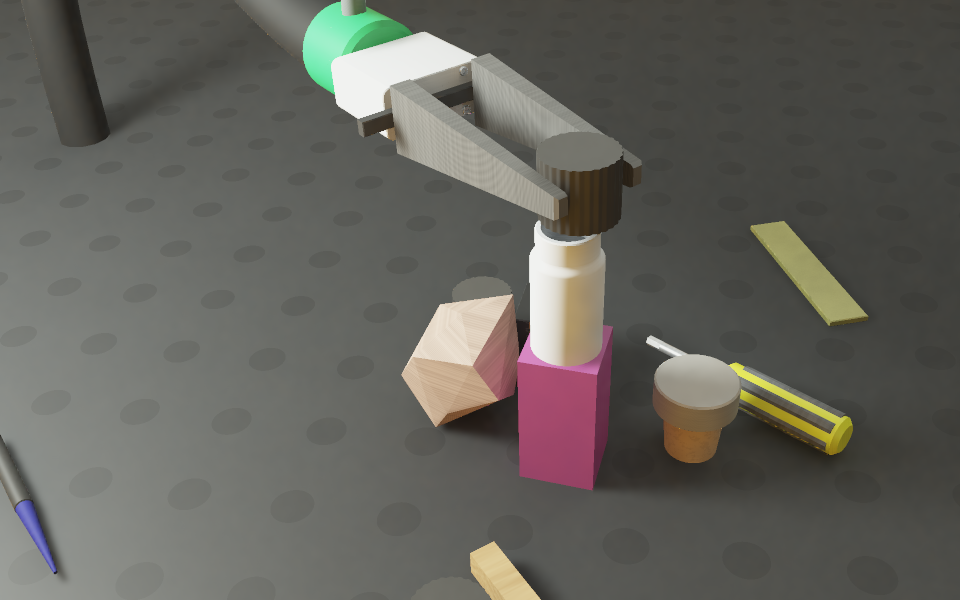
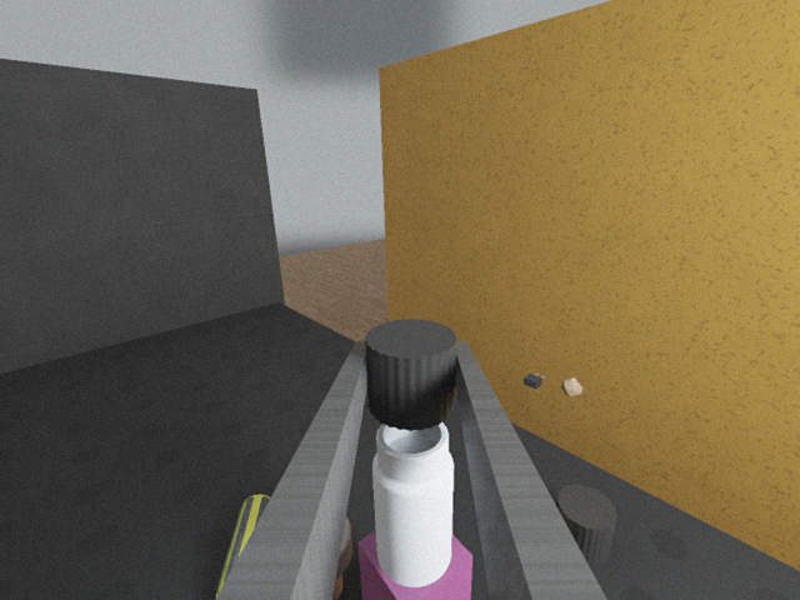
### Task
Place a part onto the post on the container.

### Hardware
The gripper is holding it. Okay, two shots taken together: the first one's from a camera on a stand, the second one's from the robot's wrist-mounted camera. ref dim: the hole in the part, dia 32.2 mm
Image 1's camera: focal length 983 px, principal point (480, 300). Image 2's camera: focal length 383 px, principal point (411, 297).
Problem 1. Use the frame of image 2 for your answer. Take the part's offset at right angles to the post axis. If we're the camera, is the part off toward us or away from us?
away from us
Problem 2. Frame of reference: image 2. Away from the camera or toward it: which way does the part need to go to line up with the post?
toward
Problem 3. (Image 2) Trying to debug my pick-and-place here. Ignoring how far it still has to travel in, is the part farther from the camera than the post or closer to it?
Farther
